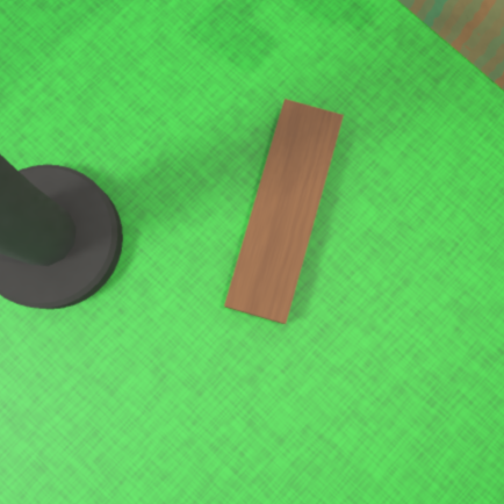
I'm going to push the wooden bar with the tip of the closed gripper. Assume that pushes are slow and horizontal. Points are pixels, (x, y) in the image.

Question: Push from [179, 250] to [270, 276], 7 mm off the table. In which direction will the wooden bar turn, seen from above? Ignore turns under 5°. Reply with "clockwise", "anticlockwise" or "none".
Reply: anticlockwise
